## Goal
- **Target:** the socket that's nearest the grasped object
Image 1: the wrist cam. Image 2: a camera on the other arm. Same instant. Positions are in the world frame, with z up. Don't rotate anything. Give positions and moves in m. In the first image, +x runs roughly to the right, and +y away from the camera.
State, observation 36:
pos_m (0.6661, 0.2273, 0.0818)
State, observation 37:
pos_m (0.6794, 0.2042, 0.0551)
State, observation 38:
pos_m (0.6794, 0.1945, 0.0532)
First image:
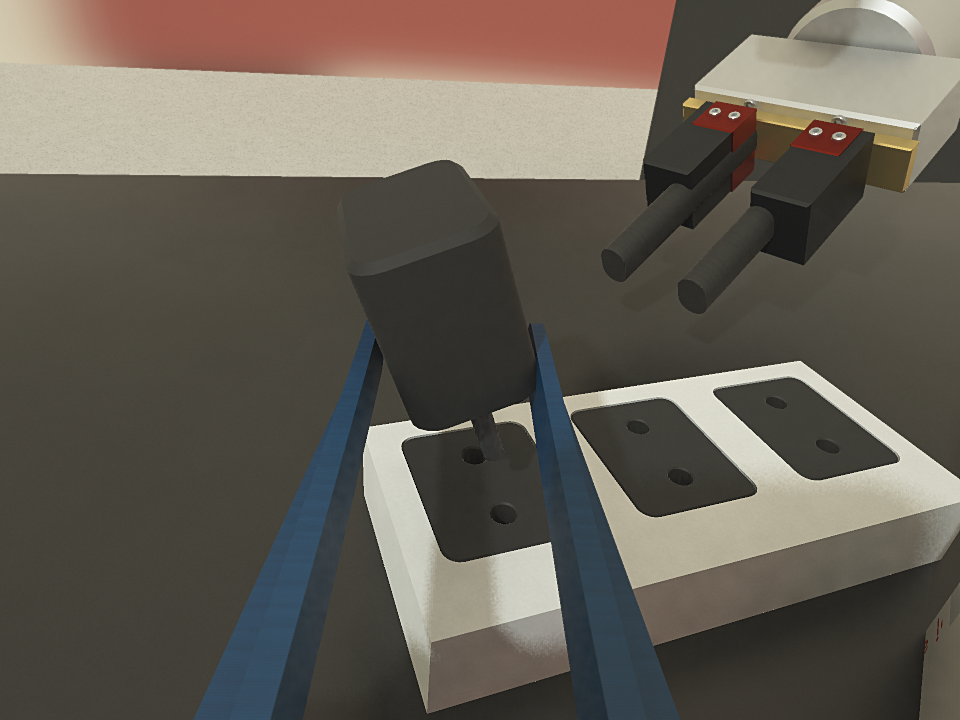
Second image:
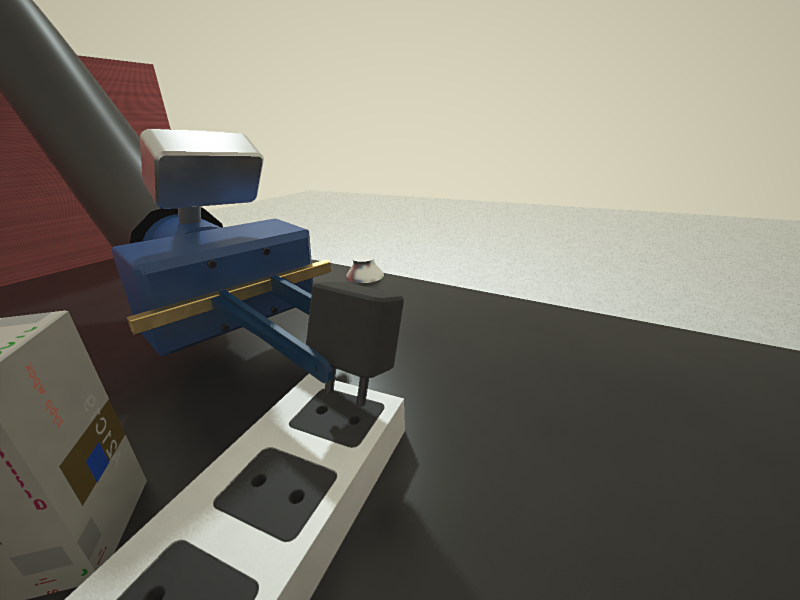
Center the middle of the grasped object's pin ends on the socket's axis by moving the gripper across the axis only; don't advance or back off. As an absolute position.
(0.6813, 0.1899, 0.0532)
